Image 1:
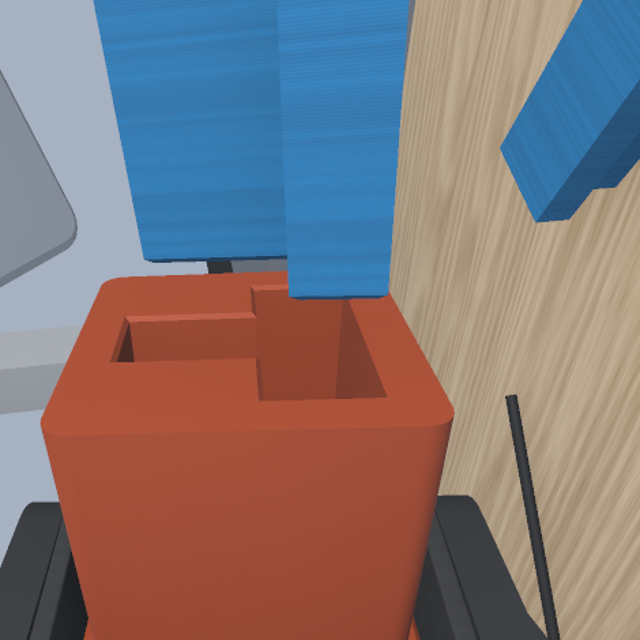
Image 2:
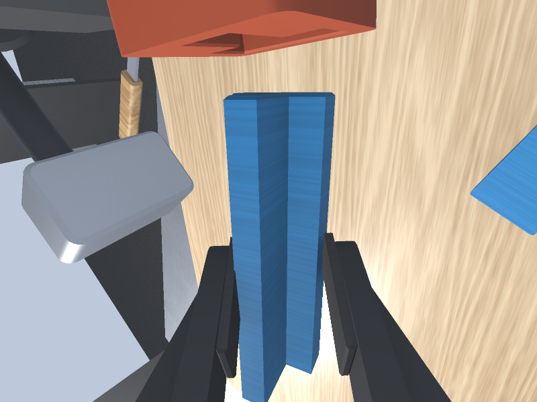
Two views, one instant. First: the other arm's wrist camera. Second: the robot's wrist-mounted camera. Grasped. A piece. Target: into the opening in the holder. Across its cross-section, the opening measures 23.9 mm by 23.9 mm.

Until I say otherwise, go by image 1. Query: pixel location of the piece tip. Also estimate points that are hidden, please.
(263, 248)
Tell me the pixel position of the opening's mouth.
(241, 333)
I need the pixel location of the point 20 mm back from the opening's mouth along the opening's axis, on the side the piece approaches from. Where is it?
(236, 112)
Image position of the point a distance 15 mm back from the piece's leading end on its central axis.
(251, 62)
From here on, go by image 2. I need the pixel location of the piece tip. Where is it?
(267, 93)
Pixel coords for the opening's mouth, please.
(254, 42)
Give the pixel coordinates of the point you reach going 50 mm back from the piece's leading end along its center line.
(270, 305)
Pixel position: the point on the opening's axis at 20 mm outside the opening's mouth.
(268, 154)
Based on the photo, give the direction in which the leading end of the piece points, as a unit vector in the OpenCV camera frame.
[-0.01, -0.93, -0.36]
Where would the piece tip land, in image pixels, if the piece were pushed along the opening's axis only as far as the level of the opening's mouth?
(261, 42)
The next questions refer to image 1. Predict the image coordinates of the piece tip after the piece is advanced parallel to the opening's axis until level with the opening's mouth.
(263, 333)
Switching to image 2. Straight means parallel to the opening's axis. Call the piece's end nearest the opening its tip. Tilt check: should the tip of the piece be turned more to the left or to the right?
left
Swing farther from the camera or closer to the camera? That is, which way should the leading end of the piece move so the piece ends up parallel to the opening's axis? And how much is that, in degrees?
0°
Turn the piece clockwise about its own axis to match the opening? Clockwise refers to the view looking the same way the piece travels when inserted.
no
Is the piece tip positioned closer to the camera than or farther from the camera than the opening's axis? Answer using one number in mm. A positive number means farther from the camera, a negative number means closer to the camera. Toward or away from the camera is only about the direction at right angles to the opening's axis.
1.8
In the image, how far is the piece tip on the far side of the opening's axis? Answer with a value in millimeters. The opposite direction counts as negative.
1.8
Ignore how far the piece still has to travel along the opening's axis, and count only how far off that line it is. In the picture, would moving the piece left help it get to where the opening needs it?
Yes
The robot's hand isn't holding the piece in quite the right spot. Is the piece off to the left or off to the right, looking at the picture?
It's off to the right.
